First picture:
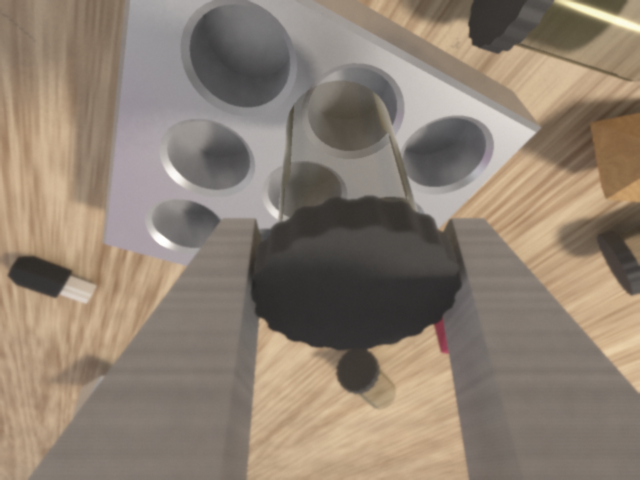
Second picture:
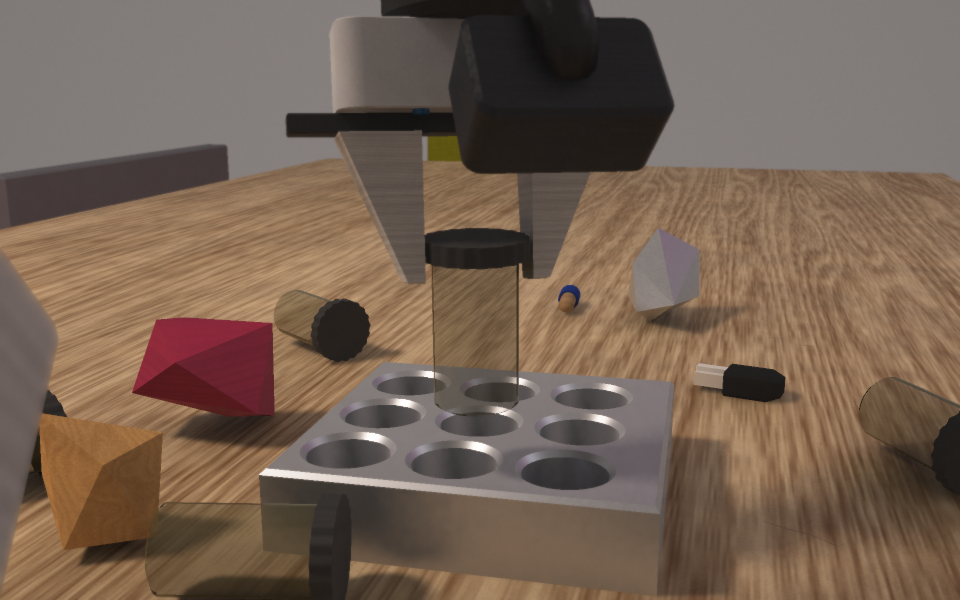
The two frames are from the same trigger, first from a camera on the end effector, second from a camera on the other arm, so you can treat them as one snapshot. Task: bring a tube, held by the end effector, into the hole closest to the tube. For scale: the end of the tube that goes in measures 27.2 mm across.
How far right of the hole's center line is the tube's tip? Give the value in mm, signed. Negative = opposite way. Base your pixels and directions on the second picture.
+7.4

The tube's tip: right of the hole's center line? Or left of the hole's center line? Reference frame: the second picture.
right

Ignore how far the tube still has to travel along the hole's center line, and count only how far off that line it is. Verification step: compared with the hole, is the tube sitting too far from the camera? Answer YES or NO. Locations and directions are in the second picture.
NO

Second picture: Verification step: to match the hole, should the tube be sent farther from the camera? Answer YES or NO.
YES

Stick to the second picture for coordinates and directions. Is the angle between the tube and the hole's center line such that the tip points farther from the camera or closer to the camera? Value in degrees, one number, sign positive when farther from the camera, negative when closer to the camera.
+1

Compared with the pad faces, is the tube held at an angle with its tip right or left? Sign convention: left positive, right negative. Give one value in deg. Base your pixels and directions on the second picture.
-1
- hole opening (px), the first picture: x=352, y=115
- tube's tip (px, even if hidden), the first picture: x=337, y=130
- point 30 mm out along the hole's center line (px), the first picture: x=360, y=173
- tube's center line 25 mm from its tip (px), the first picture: x=343, y=189
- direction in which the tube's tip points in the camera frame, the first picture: [-0.02, -0.72, 0.69]
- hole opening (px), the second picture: x=454, y=458
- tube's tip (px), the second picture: x=476, y=402
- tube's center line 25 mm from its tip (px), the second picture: x=475, y=327
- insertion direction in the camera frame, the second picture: [0.00, 0.97, 0.23]
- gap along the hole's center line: 21.9 mm
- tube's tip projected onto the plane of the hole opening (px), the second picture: x=476, y=466
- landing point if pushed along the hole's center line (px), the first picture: x=334, y=92
